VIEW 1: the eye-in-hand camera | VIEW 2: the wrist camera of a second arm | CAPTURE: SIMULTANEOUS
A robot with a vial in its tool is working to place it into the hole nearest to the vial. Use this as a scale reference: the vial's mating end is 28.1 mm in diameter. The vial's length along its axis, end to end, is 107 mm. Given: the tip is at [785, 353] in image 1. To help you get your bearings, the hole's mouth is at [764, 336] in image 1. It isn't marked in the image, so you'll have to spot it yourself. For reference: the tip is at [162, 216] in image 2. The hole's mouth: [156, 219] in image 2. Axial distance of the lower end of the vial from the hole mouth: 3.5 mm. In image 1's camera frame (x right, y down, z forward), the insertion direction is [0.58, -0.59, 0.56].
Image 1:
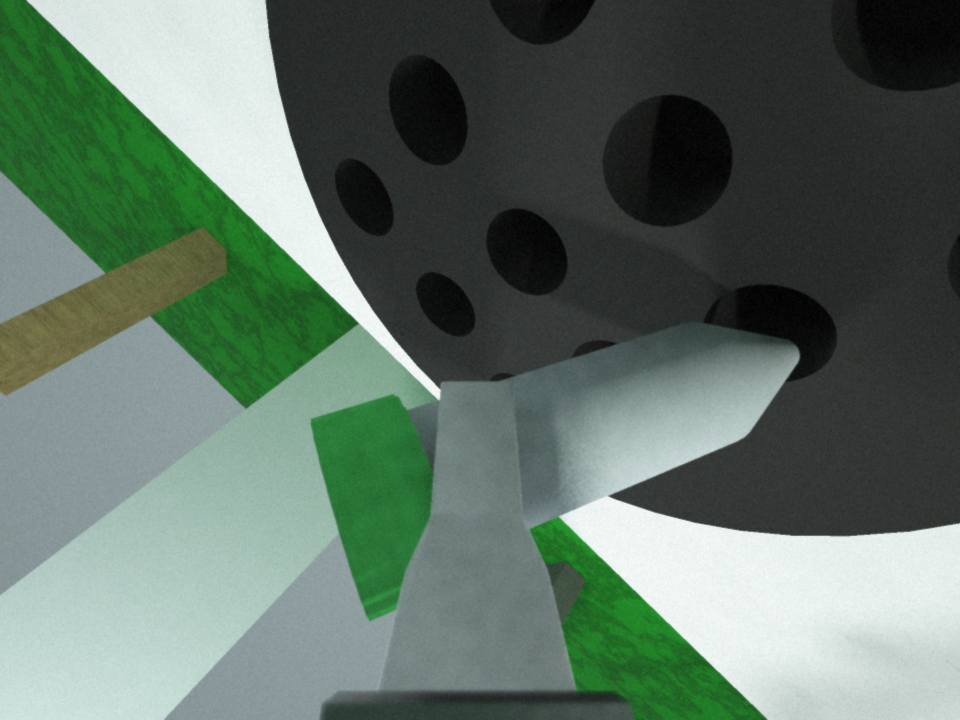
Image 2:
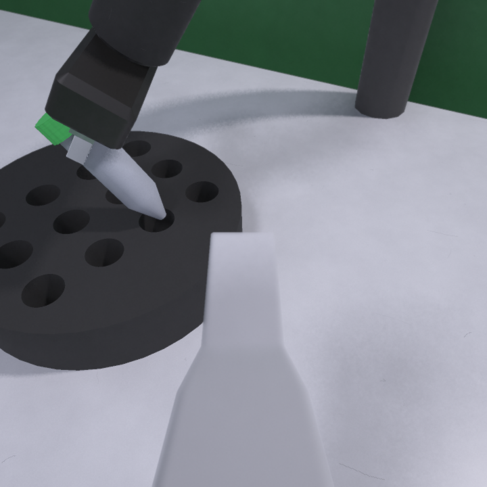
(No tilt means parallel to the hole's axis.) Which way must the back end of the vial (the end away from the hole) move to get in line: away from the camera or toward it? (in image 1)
Away from the camera

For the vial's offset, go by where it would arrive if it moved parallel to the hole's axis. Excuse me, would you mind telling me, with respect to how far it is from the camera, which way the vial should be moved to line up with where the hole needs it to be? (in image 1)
Nearer the camera

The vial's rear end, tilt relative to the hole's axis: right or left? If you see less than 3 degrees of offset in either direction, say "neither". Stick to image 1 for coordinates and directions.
Left

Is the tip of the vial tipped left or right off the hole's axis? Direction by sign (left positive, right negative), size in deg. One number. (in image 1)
-31
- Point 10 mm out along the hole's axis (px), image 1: [754, 359]
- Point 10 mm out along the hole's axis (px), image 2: [154, 210]
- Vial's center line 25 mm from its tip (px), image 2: [141, 195]
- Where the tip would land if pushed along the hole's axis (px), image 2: [163, 219]
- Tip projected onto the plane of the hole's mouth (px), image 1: [788, 344]

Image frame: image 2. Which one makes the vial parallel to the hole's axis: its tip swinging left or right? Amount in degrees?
29 degrees left

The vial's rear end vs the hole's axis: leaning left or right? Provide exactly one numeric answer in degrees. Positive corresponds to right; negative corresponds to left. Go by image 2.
-29
